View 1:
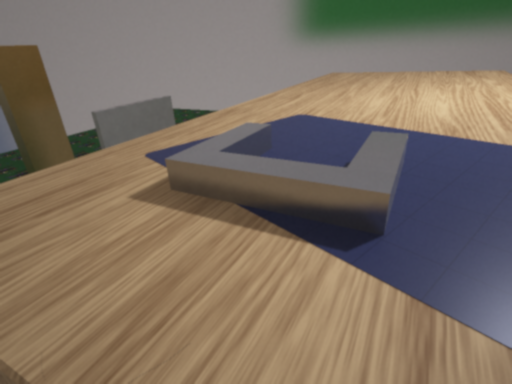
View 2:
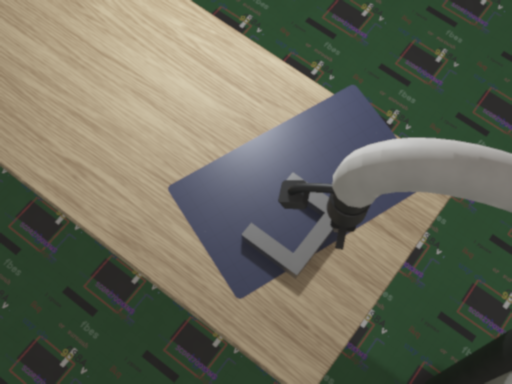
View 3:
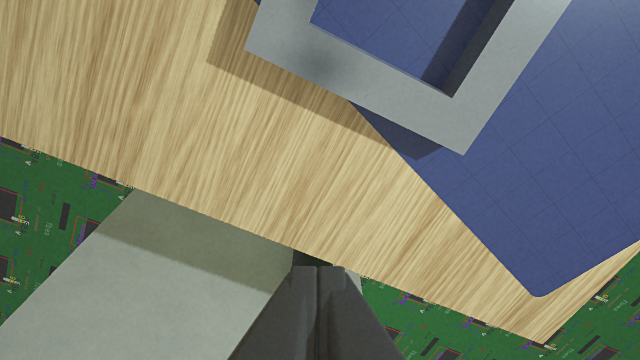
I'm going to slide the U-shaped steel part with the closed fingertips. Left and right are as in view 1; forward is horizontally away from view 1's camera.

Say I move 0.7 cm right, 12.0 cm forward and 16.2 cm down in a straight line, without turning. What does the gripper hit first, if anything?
The U-shaped steel part
